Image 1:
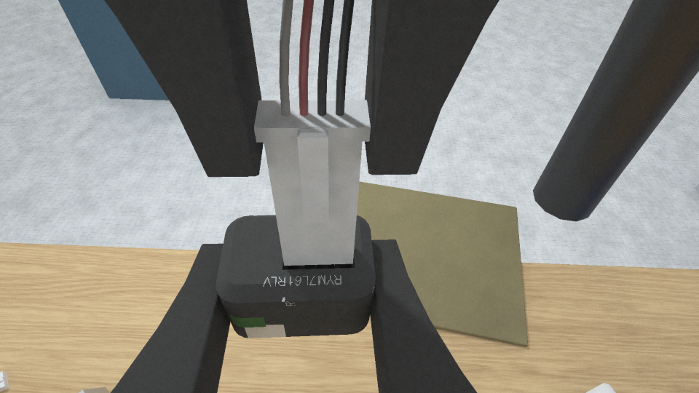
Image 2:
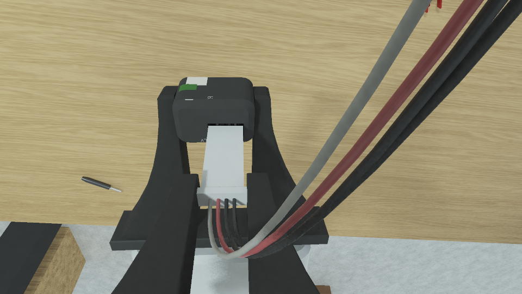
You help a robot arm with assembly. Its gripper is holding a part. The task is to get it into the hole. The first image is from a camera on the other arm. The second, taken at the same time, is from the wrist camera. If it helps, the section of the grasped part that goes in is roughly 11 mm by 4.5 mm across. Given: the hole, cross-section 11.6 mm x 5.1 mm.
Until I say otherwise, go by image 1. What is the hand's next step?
It's lined up and straight, so push it straight in.
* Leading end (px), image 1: [318, 253]
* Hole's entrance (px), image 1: [318, 255]
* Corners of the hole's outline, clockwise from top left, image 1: [284, 243], [352, 241], [354, 267], [282, 269]
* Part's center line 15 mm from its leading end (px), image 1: [316, 193]
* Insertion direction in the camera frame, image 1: [-0.03, 0.66, 0.75]
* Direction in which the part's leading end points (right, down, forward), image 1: [-0.03, 0.66, 0.75]
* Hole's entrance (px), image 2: [226, 129]
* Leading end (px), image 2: [226, 130]
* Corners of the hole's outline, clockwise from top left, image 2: [207, 123], [243, 123], [243, 135], [208, 136]
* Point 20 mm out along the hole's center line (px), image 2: [223, 174]
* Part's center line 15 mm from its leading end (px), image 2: [224, 162]
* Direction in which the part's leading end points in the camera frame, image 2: [-0.06, -0.66, 0.75]
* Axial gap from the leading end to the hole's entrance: 0.4 mm
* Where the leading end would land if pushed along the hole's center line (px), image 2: [226, 129]
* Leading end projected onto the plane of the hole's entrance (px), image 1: [318, 255]
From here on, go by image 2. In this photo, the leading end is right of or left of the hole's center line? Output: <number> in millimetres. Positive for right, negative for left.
0.0
